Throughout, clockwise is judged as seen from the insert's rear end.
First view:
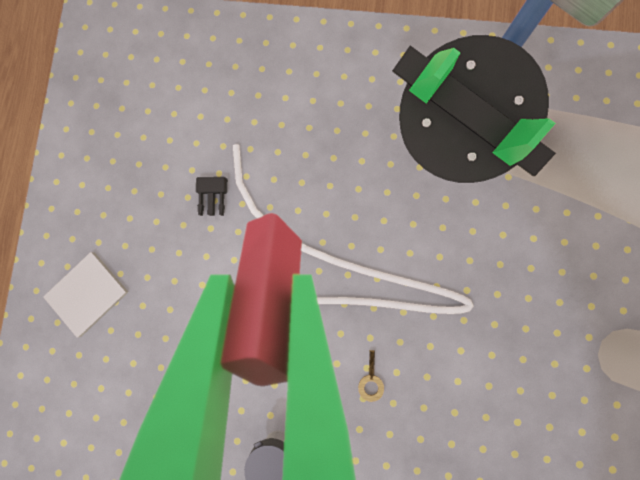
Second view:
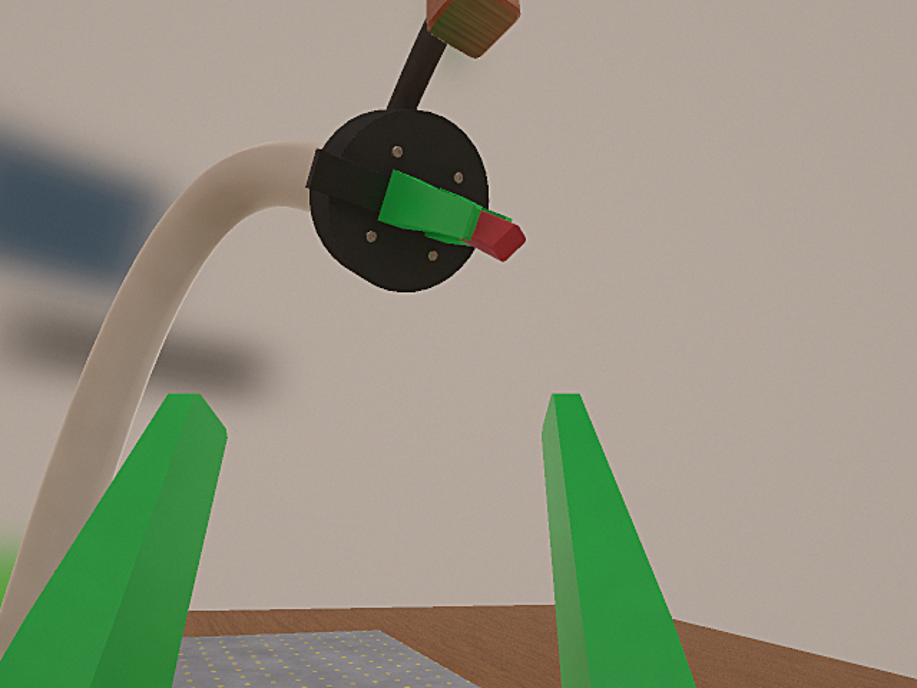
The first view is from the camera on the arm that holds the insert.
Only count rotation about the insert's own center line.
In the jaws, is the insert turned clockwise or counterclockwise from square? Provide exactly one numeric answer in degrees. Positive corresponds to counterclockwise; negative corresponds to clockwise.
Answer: 31
